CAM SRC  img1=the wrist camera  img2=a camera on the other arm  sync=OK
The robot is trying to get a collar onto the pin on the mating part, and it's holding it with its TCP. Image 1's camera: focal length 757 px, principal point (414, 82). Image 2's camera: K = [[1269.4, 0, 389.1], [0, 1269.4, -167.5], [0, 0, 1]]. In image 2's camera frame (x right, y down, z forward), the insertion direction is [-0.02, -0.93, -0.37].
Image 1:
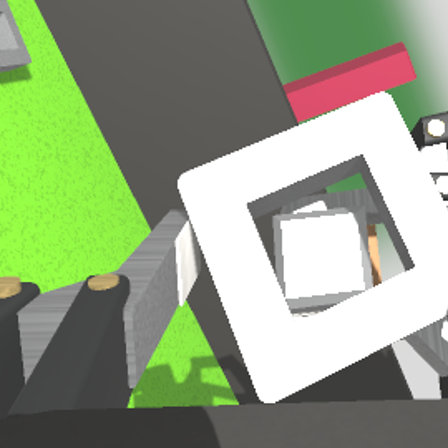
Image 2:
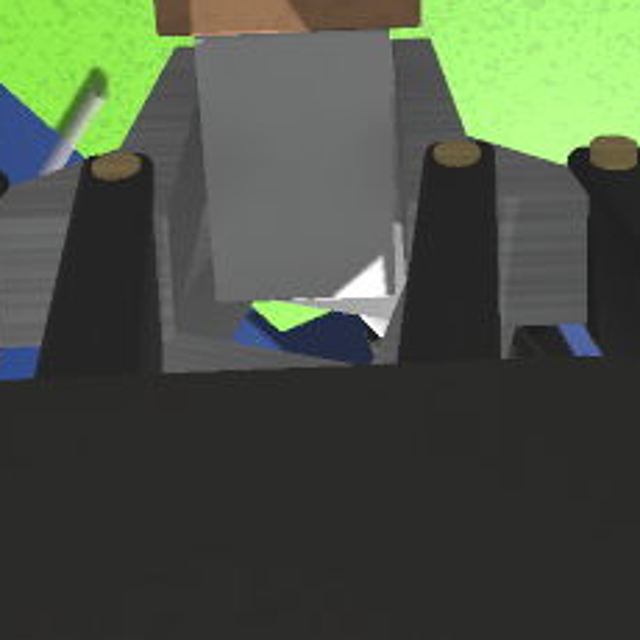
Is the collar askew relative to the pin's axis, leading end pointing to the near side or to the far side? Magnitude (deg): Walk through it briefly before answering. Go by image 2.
Leading end at (302, 276)
10 mm back along its center line: (307, 341)
If it were straight, that would be at (305, 339)
The difference has a component of 2.4 px to the near side
At about 5.81 px/mm, that's 2.4 / 5.81 = 0.4 mm
Its rear end leans asin(0.4 / 10) = 2° that way, so its leading end points to the far side
Answer: Far side, 2°
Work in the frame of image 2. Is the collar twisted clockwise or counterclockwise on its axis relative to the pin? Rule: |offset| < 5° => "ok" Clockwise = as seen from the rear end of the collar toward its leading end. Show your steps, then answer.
Across its leading end, its midline runs from (130, 248) to (488, 306)
Matched to the pin, that would run from (111, 287) to (492, 264)
So it's rolled about 19° counterclockwise
Answer: Counterclockwise
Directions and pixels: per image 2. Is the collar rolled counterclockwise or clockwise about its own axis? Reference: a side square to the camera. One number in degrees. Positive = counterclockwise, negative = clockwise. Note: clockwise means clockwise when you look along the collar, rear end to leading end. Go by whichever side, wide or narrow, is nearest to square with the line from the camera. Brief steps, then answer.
Across its leading end, its midline runs from (130, 248) to (488, 306)
Square to the camera, that would run from (109, 298) to (489, 254)
So it's rolled about 23° counterclockwise
Answer: 23
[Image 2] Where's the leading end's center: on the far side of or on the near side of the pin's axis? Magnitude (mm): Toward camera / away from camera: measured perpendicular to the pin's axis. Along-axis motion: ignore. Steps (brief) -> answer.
Leading end at (302, 276), pin at (308, 252)
Gap along the axis ≈ 2.0 mm
Pushed straight on, it lands at (301, 263)
Its miss has a component of 10.5 px to the near side
Scale that way ≈ 5.45 px/mm
Offset = 10.5 / 5.45 = 1.9 mm
Answer: Near side, 1.9 mm
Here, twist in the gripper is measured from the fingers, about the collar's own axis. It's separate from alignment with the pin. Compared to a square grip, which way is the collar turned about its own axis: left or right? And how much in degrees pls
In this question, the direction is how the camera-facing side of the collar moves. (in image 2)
Left, 24°
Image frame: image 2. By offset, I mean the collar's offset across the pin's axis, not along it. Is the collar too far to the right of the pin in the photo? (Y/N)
N
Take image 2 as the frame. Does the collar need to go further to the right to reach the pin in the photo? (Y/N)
Y
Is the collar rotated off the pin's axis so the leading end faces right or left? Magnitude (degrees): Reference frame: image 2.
Left, 1°
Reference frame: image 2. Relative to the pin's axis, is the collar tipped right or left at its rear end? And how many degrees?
Right, 1°
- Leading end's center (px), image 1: (330, 248)
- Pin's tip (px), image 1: (322, 254)
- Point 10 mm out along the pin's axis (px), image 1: (319, 246)
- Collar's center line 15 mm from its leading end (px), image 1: (330, 236)
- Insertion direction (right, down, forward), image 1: [-0.06, 0.38, 0.92]
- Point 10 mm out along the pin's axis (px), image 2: (312, 315)
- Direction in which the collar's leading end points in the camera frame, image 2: [-0.04, -0.94, -0.33]
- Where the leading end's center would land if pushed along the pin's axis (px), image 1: (330, 249)
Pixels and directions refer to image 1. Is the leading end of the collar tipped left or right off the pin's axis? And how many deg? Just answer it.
Left, 2°
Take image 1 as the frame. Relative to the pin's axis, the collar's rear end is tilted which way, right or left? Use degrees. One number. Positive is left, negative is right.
-2
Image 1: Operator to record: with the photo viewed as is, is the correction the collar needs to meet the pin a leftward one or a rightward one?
Leftward
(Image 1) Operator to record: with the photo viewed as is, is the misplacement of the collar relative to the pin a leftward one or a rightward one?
Rightward
